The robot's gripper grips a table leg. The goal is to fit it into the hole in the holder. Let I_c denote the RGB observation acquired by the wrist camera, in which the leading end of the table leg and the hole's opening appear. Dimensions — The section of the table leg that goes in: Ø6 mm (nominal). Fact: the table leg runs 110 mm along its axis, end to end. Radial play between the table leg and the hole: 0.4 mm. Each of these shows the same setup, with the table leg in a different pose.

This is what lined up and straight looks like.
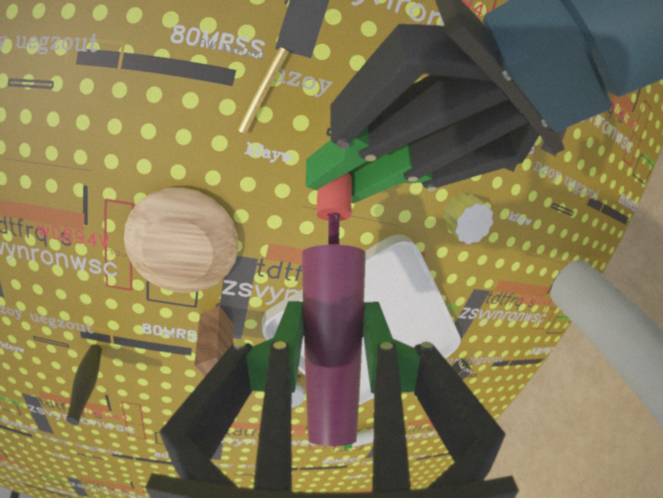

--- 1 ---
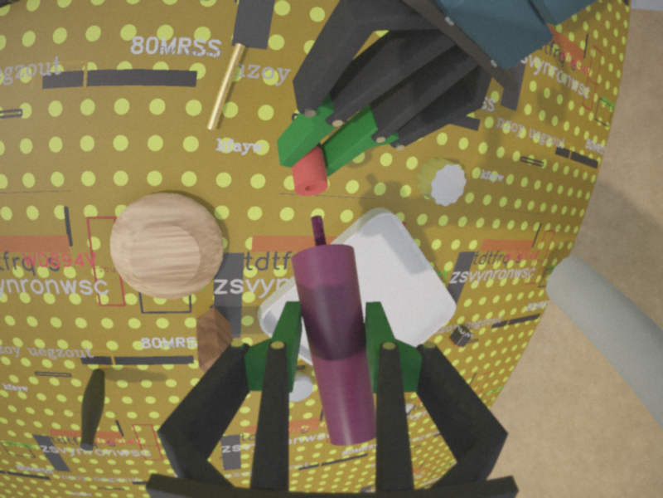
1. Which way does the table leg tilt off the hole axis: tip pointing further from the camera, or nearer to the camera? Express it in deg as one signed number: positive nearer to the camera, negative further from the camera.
0.2

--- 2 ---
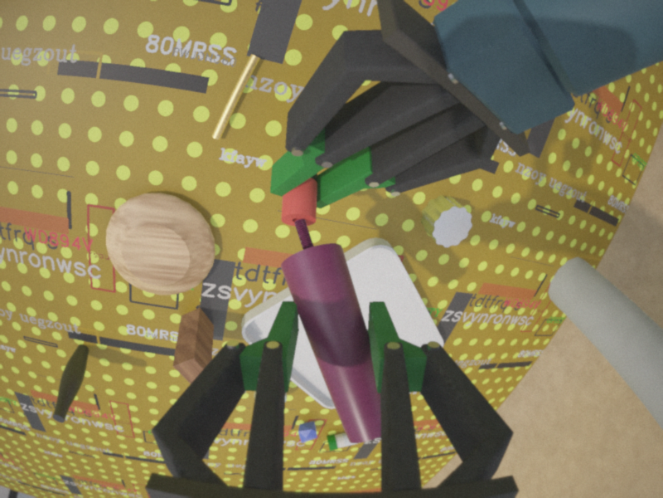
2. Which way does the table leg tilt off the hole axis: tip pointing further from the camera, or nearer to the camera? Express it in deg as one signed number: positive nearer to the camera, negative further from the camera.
-2.9
